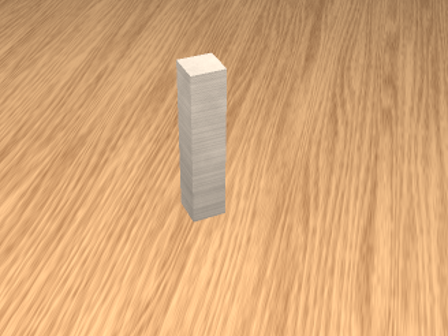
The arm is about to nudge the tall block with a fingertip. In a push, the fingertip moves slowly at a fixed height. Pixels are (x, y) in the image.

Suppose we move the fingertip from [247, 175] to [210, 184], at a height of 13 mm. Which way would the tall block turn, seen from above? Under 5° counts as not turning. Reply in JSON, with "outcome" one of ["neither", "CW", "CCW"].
{"outcome": "CCW"}
